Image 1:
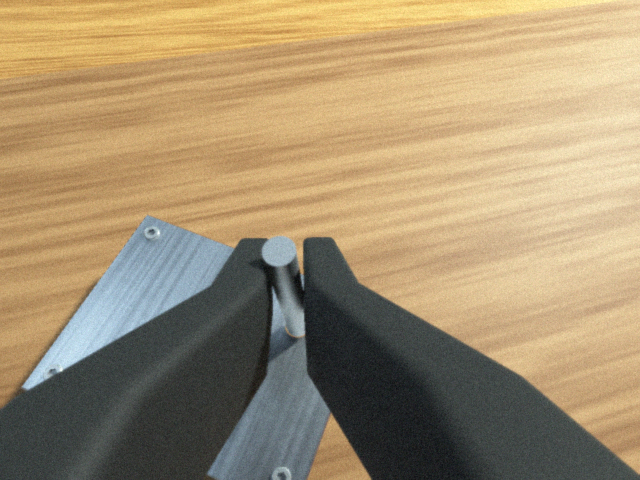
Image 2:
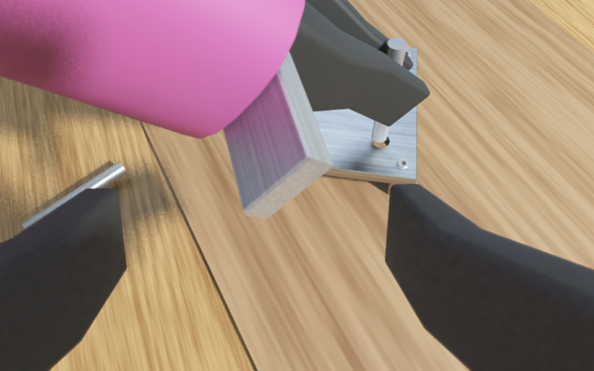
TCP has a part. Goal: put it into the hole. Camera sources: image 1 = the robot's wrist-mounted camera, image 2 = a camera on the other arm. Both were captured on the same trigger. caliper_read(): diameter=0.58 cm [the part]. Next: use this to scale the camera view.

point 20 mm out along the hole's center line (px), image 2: (390, 105)
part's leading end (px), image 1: (297, 325)
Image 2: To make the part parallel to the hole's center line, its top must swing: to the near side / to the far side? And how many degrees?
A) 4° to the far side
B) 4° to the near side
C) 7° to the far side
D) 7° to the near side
B
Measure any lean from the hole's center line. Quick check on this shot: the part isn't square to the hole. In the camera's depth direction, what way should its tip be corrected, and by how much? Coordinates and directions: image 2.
Away from the camera, 4°
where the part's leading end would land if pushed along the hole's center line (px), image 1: (297, 328)
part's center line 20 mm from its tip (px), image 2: (386, 97)
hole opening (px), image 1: (298, 324)
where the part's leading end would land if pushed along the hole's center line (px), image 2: (377, 140)
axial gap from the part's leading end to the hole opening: 3 mm
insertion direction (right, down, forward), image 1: [-0.06, 0.49, 0.87]
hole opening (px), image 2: (380, 140)
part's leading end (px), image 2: (379, 136)
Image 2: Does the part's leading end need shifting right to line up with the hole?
yes
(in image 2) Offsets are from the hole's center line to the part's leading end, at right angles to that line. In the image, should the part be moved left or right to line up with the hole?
Right
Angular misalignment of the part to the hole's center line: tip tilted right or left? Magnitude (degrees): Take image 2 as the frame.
right, 2°
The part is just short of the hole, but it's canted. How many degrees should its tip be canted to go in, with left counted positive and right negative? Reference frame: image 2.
+2°
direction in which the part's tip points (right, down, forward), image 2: [0.02, 0.59, 0.81]
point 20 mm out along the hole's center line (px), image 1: (298, 296)
